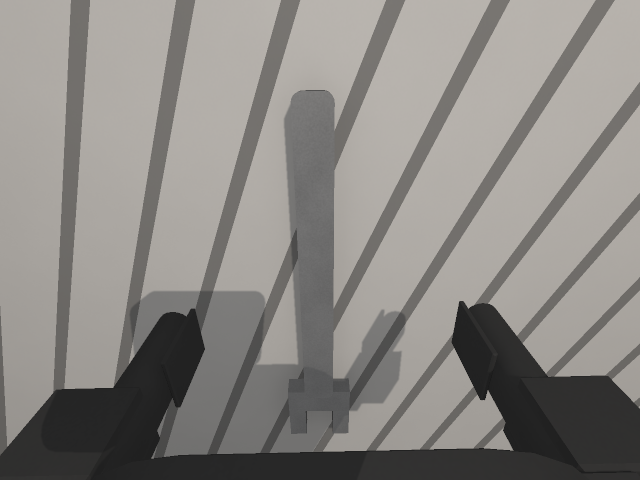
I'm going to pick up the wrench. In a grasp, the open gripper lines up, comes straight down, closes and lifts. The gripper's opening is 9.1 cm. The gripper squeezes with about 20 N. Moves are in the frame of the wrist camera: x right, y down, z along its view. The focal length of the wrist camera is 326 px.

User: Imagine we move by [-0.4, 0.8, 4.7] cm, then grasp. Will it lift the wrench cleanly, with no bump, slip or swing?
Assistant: Yes.

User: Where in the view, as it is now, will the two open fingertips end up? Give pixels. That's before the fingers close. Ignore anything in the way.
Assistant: [227, 318] and [408, 313]

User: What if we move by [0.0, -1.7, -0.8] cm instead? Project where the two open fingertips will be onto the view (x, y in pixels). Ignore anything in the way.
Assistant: [191, 283] and [464, 275]

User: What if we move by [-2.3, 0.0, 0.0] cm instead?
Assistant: [135, 329] and [389, 322]
